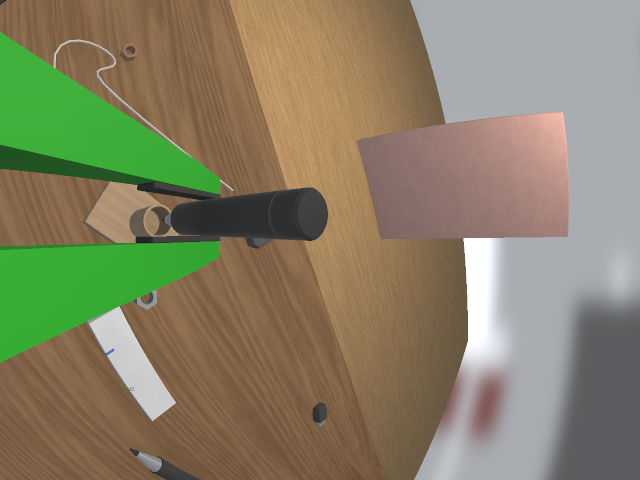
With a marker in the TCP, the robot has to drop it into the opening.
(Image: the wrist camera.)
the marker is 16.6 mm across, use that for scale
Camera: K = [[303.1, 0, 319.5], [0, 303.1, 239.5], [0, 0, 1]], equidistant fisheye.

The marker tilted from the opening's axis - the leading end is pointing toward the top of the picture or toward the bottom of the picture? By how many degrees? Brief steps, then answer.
Leading end at (163, 220)
50 mm back along its center line: (203, 218)
If it were straight, that would be at (204, 213)
The difference has a component of 4.3 px toward the bottom of the picture
At about 2.14 px/mm, that's 4.3 / 2.14 = 2.0 mm
Its rear end leans asin(2.0 / 50) = 2° that way, so its leading end points toward the top of the picture
So: up, 2°
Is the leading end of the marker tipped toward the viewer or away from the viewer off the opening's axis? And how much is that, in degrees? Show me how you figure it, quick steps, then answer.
If it were straight, the marker would be seen about 23° from end-on
It's seen about 22° from end-on
Its rear end leans 23 - 22 = 1° toward the viewer, so its leading end points away from the viewer
So: away, 1°
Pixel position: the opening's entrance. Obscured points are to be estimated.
(158, 221)
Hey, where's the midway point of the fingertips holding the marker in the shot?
(212, 218)
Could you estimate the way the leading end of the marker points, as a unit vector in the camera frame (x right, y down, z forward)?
[-0.79, -0.03, 0.62]
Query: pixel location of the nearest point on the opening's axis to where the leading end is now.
(162, 220)
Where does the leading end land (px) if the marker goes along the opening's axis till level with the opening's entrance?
(160, 220)
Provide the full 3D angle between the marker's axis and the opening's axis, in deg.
3°
